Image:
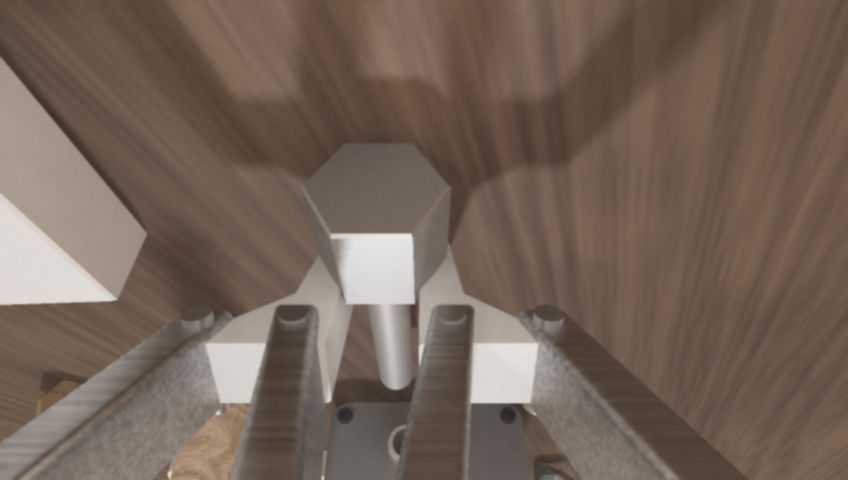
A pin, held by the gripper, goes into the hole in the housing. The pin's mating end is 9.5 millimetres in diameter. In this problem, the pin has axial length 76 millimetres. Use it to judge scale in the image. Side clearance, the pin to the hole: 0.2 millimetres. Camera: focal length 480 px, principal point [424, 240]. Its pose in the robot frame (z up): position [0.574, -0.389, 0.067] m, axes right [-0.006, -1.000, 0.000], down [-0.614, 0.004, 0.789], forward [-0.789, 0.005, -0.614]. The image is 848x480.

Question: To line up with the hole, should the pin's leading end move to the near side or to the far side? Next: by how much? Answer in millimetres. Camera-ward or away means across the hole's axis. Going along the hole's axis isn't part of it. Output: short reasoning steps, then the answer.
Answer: Tip at [396, 373], hole at [405, 442]
Gap along the axis ≈ 49.4 mm
Pushed straight in, it lands at [403, 426]
Its miss has a component of 16.4 px to the far side
Scale that way ≈ 2.83 px/mm
Offset = 16.4 / 2.83 = 5.8 mm
So: Near side, 5.8 mm
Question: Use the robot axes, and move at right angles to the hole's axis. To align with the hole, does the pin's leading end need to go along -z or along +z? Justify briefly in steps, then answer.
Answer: Move right ≈ 0.1 mm, along [0.00, -0.99, -0.16]
Move to the far side ≈ -5.8 mm, along [0.00, 0.16, -0.99]
z: 0.1 × -0.16 + -5.8 × -0.99 = 5.7 mm
So: +z
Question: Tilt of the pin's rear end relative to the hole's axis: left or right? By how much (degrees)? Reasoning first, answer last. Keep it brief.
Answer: Tip at [396, 373]
50 mm back along its center line: [385, 275]
If it were straight, that would be at [384, 277]
The difference has a component of 1.7 px right
At about 4.88 px/mm, that's 1.7 / 4.88 = 0.3 mm
Its rear end leans asin(0.3 / 50) = 0° that way
So: 0 degrees
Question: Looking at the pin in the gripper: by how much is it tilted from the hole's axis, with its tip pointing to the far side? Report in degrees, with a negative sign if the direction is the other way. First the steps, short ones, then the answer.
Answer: If it were straight, the pin would be seen about 23° from end-on
It's seen about 23° from end-on
Its rear end leans 23 - 23 = 0°
So: 0
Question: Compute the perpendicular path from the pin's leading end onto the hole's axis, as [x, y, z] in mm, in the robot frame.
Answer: [0.0, -1.0, 5.7]
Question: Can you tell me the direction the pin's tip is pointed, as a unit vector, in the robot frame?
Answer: [-1.00, 0.01, 0.01]
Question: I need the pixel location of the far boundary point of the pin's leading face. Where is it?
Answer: [394, 358]
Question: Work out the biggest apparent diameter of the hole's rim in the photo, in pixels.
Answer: 28 px
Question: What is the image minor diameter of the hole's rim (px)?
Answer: 27 px
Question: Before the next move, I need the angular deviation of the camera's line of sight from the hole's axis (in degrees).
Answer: 15 degrees
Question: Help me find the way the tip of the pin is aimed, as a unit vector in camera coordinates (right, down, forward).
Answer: [0.00, 0.62, 0.78]
